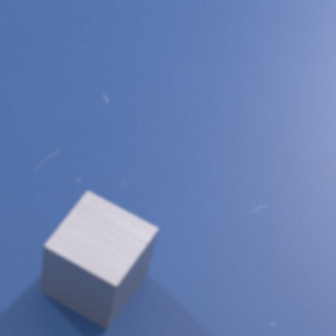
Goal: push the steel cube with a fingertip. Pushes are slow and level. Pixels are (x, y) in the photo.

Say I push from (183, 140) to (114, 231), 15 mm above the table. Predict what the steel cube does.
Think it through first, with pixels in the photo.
In the photo, it goes mostly down.
The center of mass is at (97, 260). Projected to the push's height, it's at (99, 251).
The push's line passes through the center of mass.
Pushing down, through the center of mass, slides it with almost no turn.
Answer: It slides along with almost no turn.
